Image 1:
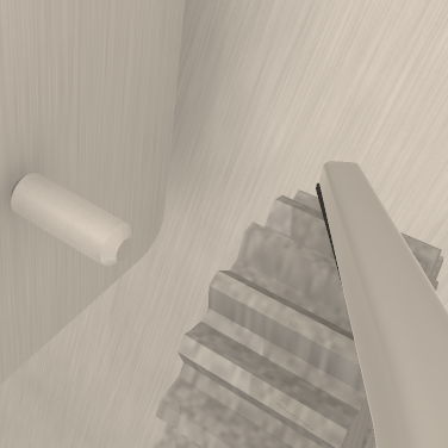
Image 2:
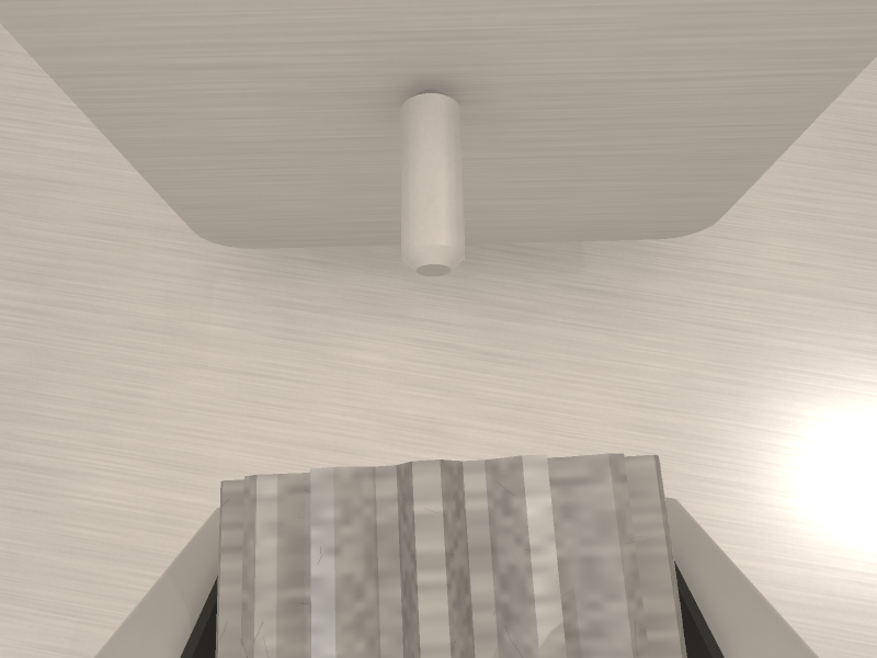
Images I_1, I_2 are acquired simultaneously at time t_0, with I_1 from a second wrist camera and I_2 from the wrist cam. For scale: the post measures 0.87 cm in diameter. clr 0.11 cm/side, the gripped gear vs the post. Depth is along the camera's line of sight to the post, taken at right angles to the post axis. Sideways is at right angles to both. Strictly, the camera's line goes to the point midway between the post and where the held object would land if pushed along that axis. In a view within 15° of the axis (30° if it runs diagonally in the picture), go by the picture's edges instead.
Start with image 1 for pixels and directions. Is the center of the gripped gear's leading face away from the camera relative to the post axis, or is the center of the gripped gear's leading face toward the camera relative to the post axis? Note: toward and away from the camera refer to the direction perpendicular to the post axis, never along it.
Toward

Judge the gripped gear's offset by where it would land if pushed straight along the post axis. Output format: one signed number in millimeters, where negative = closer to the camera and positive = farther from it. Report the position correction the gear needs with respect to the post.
2.9

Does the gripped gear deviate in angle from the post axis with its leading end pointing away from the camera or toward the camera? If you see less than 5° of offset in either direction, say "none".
none

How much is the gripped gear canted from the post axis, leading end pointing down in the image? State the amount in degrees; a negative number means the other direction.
1

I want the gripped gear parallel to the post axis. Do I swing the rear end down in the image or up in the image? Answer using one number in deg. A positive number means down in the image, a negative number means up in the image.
1

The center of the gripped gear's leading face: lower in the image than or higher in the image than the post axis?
Lower

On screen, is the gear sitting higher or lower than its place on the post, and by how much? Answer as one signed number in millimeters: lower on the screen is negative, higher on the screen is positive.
-2.5 mm
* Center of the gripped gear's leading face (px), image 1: (242, 336)
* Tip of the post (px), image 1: (124, 249)
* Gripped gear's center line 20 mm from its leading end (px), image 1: (362, 404)
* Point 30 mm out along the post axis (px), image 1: (270, 334)
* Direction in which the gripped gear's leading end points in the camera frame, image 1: [-0.81, -0.31, 0.49]
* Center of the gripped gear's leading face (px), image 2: (441, 472)
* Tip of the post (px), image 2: (433, 270)
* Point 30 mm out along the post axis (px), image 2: (437, 498)
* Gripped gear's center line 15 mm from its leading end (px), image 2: (449, 608)
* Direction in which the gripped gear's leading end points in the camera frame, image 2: [-0.06, -0.96, 0.26]
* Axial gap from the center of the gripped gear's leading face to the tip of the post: 27.0 mm
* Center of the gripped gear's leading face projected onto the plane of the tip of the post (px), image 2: (437, 260)
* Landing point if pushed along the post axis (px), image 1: (111, 258)

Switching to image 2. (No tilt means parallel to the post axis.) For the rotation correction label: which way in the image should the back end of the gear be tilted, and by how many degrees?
Left, 2°

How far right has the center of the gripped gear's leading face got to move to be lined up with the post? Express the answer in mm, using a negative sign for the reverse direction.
-0.5
